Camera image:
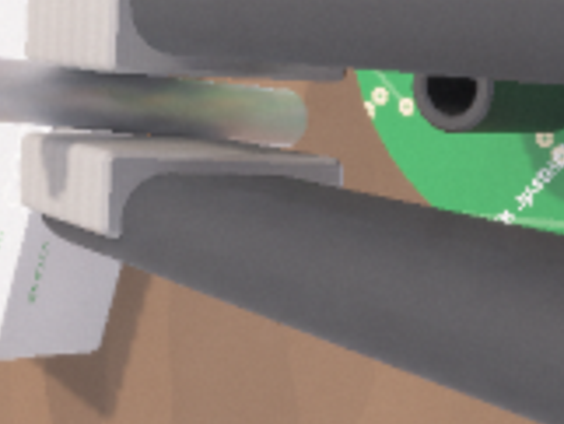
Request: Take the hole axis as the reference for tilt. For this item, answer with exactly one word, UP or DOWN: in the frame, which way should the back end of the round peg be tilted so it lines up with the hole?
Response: DOWN
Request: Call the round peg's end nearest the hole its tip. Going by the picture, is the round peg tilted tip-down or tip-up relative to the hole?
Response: tip-down
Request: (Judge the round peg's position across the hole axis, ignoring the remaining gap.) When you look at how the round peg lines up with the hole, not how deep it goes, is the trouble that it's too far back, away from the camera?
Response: Yes
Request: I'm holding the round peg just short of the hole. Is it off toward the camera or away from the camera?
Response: It's off away from the camera.
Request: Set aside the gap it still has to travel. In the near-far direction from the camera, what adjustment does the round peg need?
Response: Move it nearer the camera.
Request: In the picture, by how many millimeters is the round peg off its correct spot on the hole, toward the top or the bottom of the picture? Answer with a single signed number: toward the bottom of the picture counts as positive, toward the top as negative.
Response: +3.4 mm
